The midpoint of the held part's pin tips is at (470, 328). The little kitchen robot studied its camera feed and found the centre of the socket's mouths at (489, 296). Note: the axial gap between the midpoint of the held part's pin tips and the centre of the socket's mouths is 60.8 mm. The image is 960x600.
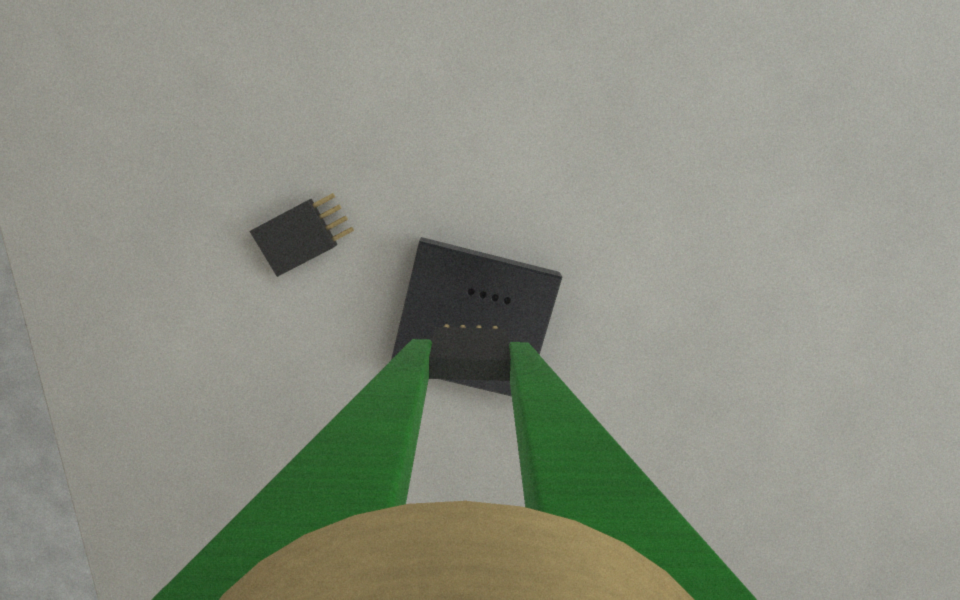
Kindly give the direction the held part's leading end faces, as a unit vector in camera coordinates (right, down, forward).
[0.00, -0.25, 0.97]
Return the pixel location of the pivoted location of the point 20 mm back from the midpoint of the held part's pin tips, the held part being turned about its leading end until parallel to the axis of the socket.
(470, 348)
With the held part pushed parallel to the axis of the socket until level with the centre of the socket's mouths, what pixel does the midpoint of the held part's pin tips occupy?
(472, 284)
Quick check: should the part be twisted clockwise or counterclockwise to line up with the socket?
clockwise
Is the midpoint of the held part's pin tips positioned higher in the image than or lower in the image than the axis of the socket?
higher
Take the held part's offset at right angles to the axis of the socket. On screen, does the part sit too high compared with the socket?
Yes
